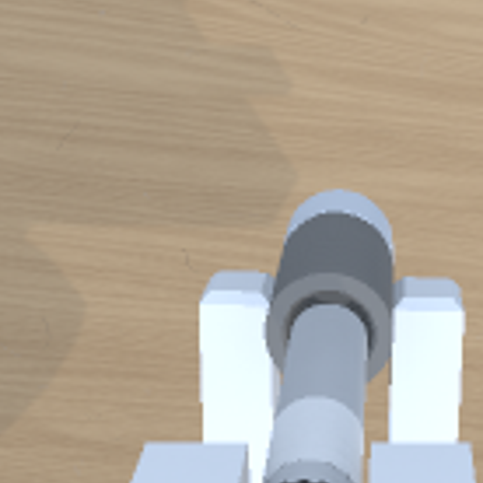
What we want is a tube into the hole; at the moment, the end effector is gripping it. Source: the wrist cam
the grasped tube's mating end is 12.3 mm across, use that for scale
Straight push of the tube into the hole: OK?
Yes. It's lined up and straight, so guide it straight in.
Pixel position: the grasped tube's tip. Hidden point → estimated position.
(329, 337)
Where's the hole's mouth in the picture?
(329, 334)
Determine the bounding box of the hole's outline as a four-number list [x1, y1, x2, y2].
[286, 294, 371, 374]
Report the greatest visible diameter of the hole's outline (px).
86
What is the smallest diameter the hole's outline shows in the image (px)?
80
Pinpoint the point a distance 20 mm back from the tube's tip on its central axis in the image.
(323, 386)
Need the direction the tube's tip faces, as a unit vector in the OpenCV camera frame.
[-0.05, -0.46, 0.89]
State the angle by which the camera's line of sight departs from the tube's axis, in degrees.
21.1
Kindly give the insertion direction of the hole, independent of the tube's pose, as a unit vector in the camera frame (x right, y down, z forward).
[-0.05, -0.46, 0.89]
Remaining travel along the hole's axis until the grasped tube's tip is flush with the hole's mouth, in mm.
1 mm
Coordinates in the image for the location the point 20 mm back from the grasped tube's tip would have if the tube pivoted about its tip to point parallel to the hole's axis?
(323, 386)
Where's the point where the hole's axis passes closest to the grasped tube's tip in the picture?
(328, 337)
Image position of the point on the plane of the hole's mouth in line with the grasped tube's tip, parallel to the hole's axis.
(329, 335)
